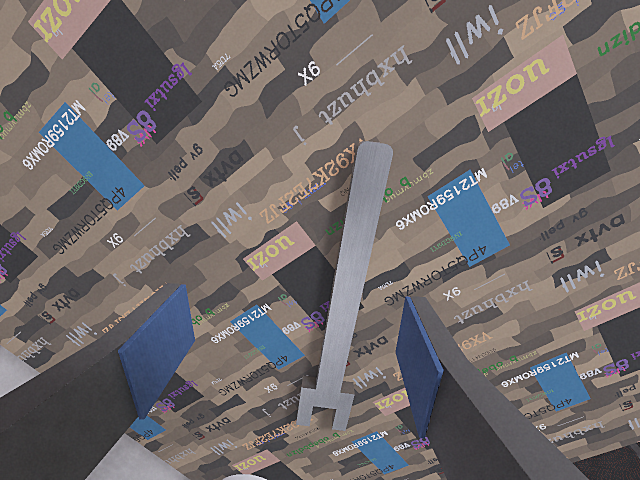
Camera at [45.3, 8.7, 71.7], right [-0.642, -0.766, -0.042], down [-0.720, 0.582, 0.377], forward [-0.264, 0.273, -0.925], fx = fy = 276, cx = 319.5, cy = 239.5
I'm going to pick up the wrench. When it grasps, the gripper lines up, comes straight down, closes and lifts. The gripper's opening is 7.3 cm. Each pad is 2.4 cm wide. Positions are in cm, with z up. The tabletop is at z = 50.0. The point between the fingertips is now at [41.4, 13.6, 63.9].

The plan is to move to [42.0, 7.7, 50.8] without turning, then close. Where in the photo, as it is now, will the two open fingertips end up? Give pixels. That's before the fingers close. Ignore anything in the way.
[322, 153] and [423, 157]

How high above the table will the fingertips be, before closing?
0.8 cm

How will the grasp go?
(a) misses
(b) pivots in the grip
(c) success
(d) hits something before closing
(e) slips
b
